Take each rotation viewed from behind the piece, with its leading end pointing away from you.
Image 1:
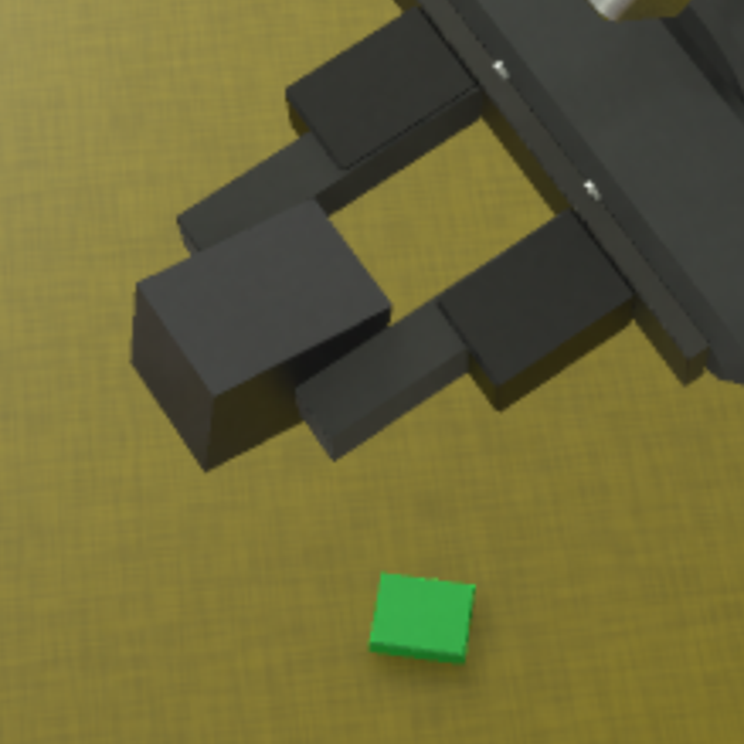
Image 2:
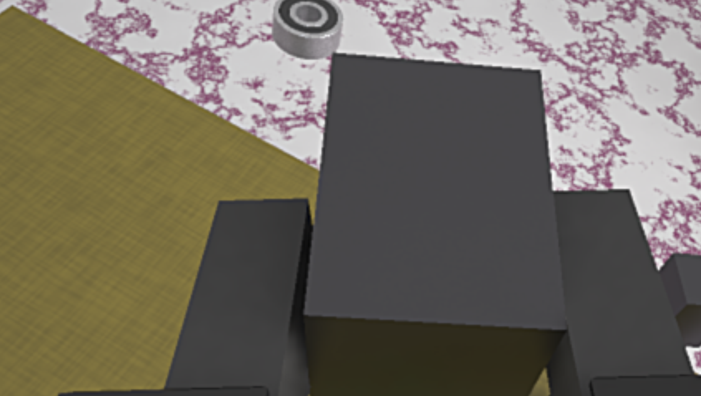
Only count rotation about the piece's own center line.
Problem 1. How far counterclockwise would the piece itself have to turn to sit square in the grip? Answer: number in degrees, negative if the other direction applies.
7
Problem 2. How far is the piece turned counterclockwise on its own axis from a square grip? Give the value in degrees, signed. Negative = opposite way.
-7
